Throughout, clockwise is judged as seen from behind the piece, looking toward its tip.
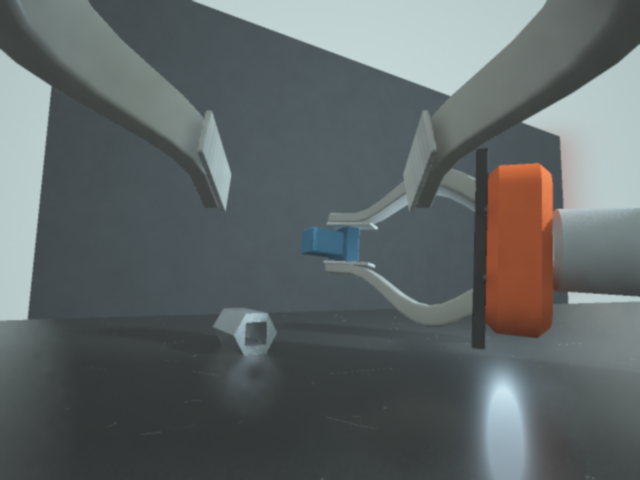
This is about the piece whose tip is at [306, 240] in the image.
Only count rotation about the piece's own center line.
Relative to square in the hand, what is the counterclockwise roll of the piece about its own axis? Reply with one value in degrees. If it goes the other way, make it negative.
-3.1
